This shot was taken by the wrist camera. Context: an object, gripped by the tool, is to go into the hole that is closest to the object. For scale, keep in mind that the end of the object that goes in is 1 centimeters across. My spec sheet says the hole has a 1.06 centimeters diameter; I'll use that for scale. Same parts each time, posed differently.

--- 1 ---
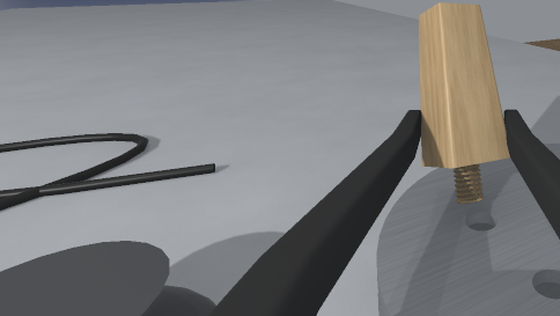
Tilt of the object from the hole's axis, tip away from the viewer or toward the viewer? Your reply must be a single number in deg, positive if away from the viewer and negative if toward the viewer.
-19.9

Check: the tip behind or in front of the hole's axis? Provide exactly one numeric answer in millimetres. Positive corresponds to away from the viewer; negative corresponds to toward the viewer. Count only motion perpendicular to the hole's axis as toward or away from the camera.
+6.5

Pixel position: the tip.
(470, 200)

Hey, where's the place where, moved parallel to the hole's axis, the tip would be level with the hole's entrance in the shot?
(470, 210)

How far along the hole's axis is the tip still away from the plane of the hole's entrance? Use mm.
3.6 mm

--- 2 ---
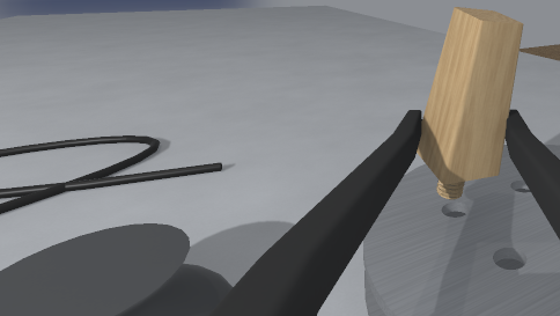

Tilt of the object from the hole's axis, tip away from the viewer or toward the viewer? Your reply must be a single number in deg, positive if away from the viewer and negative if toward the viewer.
+5.8

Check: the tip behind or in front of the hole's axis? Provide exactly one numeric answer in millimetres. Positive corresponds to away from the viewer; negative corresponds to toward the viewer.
-3.0

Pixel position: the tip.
(449, 191)

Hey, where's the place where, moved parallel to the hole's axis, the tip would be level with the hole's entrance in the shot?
(449, 214)

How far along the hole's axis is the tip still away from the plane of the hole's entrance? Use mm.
8.8 mm

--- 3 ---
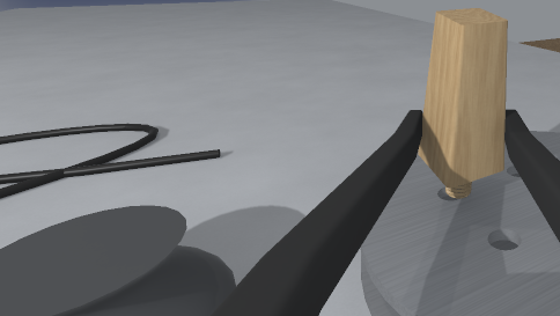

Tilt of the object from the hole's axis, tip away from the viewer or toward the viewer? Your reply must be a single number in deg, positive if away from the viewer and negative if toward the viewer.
+8.8

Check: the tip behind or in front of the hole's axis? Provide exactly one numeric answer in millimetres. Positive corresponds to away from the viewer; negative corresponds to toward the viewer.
-2.9

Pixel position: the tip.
(458, 190)

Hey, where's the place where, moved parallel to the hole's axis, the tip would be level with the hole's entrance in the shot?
(458, 197)

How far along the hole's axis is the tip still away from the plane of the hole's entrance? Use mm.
2.6 mm

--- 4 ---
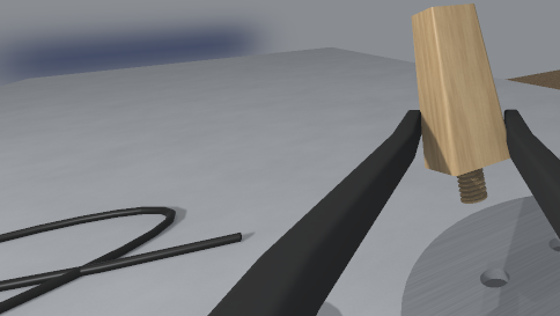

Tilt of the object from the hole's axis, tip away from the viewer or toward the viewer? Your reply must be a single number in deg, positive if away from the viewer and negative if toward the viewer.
-7.5

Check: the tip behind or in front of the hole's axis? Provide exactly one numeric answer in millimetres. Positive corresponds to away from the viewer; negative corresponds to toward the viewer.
+0.1

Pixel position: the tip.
(474, 198)

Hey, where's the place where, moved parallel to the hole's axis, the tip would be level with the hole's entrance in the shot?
(479, 278)

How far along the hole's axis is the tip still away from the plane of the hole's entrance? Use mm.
29.4 mm

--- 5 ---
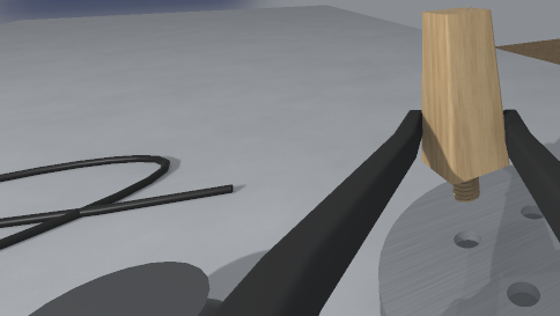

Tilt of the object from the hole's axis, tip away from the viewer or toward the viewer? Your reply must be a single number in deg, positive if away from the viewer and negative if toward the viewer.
+0.1

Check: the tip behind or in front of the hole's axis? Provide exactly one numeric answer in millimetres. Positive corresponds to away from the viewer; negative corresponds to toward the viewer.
-5.1

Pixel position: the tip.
(466, 195)

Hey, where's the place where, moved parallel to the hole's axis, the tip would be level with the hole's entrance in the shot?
(467, 247)

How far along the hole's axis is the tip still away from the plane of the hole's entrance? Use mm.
21.1 mm

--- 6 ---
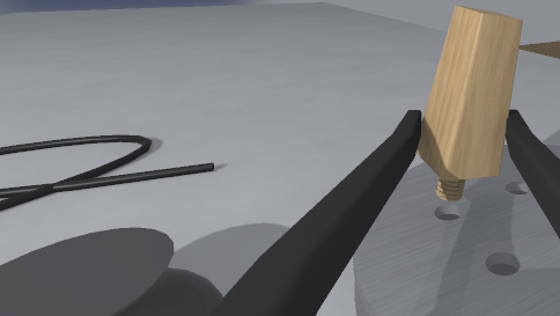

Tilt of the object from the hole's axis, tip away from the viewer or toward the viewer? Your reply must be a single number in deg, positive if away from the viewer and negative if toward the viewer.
-0.4

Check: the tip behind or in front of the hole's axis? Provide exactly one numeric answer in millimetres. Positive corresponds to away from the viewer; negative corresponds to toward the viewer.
-2.5

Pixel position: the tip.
(448, 194)

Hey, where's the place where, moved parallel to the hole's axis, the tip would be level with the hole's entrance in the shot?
(448, 216)

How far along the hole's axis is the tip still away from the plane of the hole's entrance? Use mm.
8.4 mm

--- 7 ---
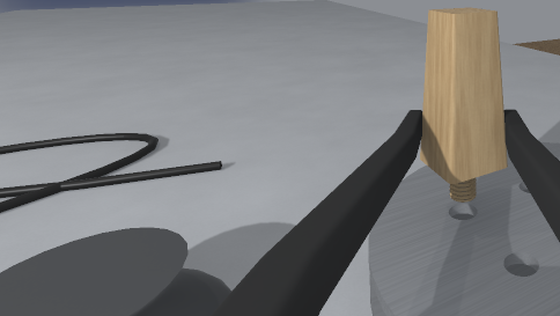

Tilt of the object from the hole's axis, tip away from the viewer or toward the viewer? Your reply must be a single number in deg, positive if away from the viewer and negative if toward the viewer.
0.0

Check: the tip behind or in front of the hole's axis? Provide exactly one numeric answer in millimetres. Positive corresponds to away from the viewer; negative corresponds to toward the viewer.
0.0

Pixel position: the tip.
(463, 195)

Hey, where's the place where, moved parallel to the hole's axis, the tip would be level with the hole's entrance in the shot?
(463, 211)

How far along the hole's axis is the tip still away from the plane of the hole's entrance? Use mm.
6.4 mm

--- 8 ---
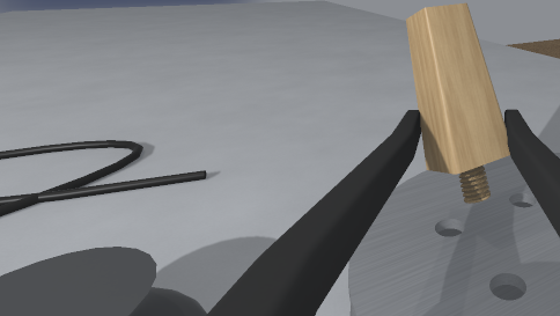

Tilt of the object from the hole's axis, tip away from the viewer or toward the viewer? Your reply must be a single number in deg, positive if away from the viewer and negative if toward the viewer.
-15.0

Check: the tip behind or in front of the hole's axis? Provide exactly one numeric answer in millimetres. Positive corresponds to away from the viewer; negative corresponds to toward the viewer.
-0.2

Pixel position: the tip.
(477, 198)

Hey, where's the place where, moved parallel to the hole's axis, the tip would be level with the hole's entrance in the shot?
(477, 227)

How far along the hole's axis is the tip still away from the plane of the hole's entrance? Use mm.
11.0 mm
